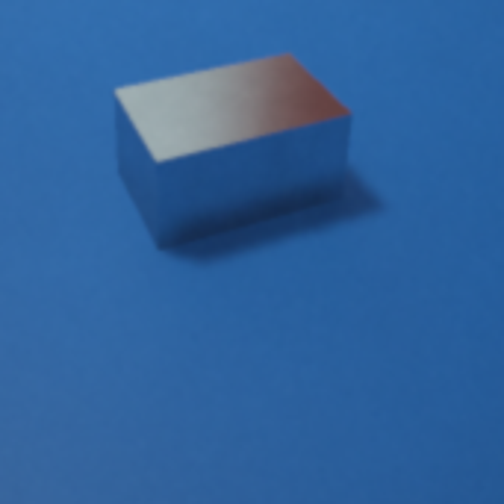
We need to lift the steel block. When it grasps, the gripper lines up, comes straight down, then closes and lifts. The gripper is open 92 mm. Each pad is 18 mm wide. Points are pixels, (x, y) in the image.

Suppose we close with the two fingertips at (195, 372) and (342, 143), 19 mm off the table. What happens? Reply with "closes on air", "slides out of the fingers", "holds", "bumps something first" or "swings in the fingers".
bumps something first
